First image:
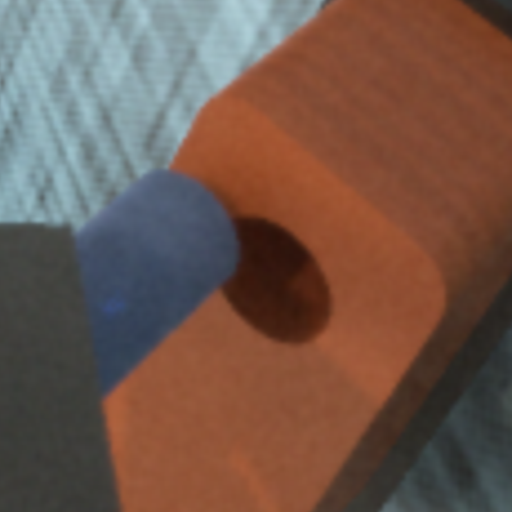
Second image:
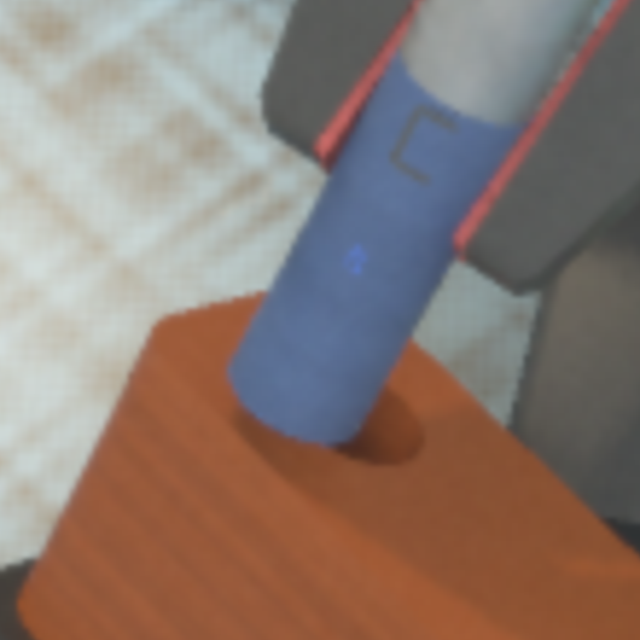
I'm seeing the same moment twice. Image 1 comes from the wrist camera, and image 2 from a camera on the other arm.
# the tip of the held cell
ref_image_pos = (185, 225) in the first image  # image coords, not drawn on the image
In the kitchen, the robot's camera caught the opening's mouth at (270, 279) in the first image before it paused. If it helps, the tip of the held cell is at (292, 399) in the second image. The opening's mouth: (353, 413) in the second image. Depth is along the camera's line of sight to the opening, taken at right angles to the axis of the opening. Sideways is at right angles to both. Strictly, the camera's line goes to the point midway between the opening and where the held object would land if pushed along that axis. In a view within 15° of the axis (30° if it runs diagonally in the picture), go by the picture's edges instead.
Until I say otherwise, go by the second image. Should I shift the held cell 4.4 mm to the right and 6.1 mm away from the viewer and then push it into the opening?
Yes. It's already straight, so go ahead.
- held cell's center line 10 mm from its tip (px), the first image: (116, 288)
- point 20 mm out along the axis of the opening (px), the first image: (128, 412)
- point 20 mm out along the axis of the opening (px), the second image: (465, 204)
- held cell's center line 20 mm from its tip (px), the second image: (410, 184)
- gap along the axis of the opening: 2.6 mm
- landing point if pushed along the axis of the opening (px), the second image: (278, 425)
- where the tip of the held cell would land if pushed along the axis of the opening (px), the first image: (202, 210)
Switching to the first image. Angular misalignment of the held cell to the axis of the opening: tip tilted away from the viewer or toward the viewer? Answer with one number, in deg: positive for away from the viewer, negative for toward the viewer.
0.0
